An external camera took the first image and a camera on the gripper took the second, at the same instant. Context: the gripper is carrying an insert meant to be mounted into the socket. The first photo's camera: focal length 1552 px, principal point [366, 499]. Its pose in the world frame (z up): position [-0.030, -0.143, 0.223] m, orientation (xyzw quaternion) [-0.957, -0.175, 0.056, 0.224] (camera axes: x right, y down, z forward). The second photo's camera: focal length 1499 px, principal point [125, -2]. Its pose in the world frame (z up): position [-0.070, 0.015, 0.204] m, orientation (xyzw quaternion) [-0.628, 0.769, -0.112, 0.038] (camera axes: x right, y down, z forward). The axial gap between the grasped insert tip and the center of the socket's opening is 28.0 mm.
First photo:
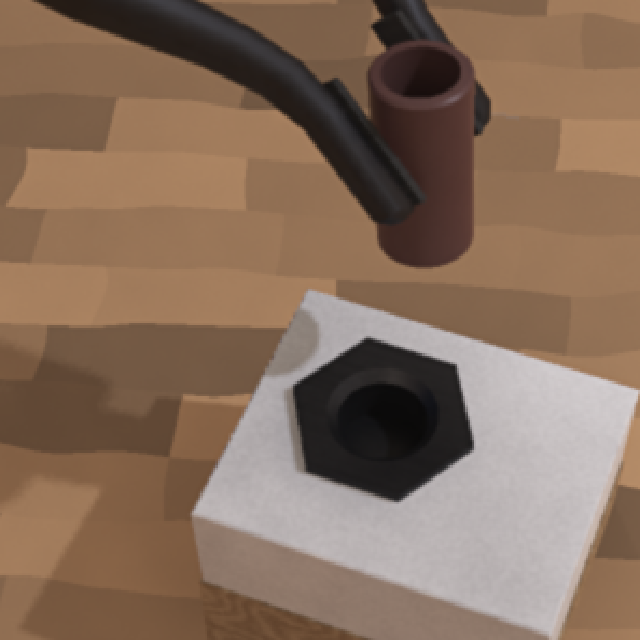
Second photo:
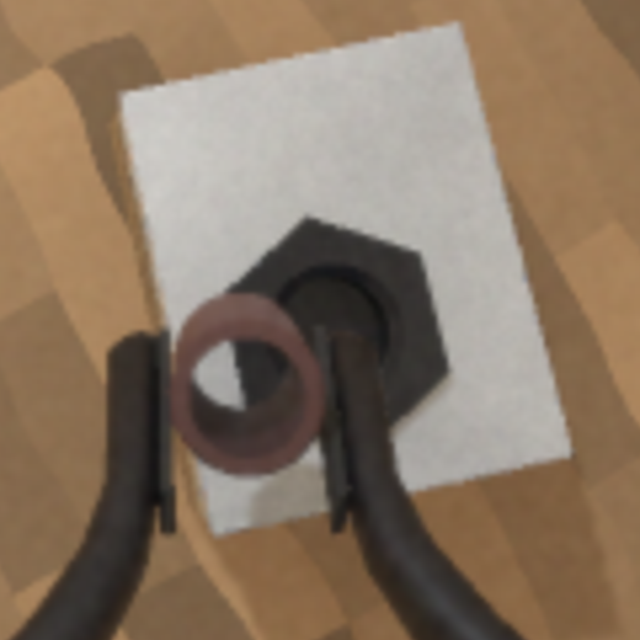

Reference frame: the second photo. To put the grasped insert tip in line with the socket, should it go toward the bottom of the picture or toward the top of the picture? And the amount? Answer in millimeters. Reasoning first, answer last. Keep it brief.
Tip at [239, 357], socket at [335, 333]
Gap along the axis ≈ 28.0 mm
Pushed straight in, it lands at [222, 351]
Its miss has a component of 17.3 px toward the bottom of the picture
Scale that way ≈ 7.85 px/mm
Offset = 17.3 / 7.85 = 2.2 mm
=> Up, 2.2 mm

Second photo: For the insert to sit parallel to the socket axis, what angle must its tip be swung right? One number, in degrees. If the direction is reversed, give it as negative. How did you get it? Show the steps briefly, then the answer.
Tip at [239, 357]
20 mm back along its center line: [244, 383]
If it were straight, that would be at [254, 363]
The difference has a component of 10.2 px left
At about 10.09 px/mm, that's 10.2 / 10.09 = 1.0 mm
Its back end leans asin(1.0 / 20) = 3° that way, so its tip points right
=> -3

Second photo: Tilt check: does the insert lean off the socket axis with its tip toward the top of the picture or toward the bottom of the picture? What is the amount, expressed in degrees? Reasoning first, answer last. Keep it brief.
Tip at [239, 357]
20 mm back along its center line: [244, 383]
If it were straight, that would be at [254, 363]
The difference has a component of 19.5 px toward the bottom of the picture
At about 10.39 px/mm, that's 19.5 / 10.39 = 1.9 mm
Its back end leans asin(1.9 / 20) = 5° that way, so its tip points toward the top of the picture
=> Up, 5°
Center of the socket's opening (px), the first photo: [382, 413]
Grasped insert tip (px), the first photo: [425, 233]
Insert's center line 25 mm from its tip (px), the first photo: [421, 100]
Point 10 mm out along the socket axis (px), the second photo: [346, 334]
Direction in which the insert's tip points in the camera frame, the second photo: [0.05, 0.11, 0.99]
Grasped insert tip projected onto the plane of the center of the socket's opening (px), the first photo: [419, 346]

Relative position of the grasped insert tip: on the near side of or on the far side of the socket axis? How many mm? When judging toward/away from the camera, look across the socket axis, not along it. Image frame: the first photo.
Far side, 13.8 mm

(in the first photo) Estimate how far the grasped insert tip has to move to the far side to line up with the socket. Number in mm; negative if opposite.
-13.8
